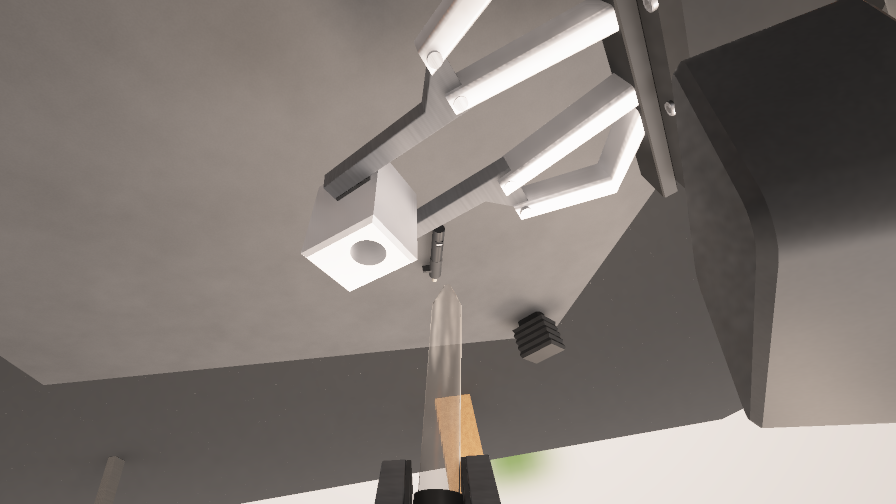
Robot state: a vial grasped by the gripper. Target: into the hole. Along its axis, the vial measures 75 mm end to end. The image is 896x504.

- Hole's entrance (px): x=368, y=253
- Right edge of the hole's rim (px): x=386, y=253
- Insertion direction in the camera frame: [-0.06, -0.71, 0.70]
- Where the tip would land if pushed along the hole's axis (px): x=446, y=276
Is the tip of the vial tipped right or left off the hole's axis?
Right
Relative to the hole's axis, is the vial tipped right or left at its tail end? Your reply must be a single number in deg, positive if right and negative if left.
-5
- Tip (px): x=447, y=286
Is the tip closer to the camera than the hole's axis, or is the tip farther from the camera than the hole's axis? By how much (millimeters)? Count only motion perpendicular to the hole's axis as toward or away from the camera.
Farther, 11.4 mm
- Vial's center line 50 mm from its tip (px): x=441, y=433
